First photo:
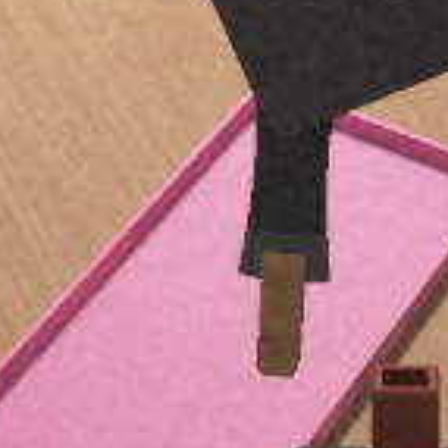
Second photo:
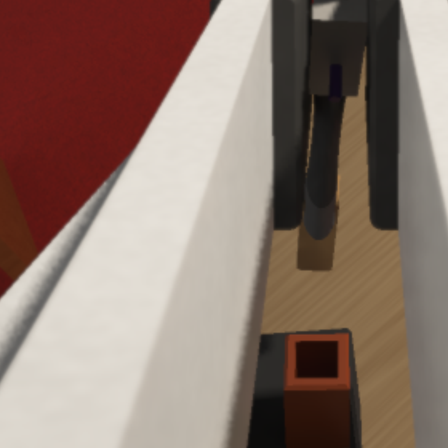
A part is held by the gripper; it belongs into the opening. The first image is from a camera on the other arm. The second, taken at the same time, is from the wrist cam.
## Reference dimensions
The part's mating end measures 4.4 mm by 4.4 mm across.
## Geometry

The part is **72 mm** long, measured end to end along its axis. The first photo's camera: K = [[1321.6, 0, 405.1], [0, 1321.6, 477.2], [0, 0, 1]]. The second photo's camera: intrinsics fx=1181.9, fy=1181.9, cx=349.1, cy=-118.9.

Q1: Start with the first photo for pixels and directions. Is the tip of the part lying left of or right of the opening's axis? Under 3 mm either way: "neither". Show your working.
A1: Leading end at [278, 371], opening at [405, 376]
Gap along the axis ≈ 0.8 mm
Pushed straight in, it lands at [278, 378]
Its miss has a component of 127.2 px left
Scale that way ≈ 9.22 px/mm
Offset = 127.2 / 9.22 = 13.8 mm
Final answer: Left
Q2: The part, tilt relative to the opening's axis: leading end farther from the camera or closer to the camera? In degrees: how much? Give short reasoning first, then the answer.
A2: Leading end at [278, 371]
20 mm back along its center line: [289, 186]
If it were straight, that would be at [269, 189]
The difference has a component of 3.8 px farther from the camera
At about 2.74 px/mm, that's 3.8 / 2.74 = 1.4 mm
Its back end leans asin(1.4 / 20) = 4° that way, so its leading end points closer to the camera
Final answer: 4° closer
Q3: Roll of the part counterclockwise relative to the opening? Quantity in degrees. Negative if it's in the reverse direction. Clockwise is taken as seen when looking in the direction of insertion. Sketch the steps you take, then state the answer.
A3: Across its leading end, its midline runs from [262, 369] to [293, 373]
Matched to the opening, that would run from [262, 370] to [293, 372]
So it's rolled about 1° clockwise
Final answer: -1
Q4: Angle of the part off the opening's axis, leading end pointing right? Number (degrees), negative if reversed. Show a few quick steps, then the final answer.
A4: Leading end at [278, 371]
20 mm back along its center line: [289, 186]
If it were straight, that would be at [269, 189]
The difference has a component of 20.4 px right
At about 9.88 px/mm, that's 20.4 / 9.88 = 2.1 mm
Its back end leans asin(2.1 / 20) = 6° that way, so its leading end points left
Final answer: -6
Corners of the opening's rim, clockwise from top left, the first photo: [383, 367], [428, 367], [428, 386], [382, 386]
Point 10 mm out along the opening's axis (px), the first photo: [405, 289]
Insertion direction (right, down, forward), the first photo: [0.00, 0.88, 0.47]
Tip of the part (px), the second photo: [314, 259]
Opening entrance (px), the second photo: [316, 359]
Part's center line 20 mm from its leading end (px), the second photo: [324, 153]
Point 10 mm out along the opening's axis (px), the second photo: [315, 300]
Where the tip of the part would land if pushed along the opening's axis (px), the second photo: [314, 263]
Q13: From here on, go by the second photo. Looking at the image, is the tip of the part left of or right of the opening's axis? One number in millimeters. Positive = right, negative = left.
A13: 0.0
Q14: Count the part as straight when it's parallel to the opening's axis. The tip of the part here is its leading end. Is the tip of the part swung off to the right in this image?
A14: No.
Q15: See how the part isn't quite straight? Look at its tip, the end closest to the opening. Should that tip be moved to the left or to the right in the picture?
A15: Right
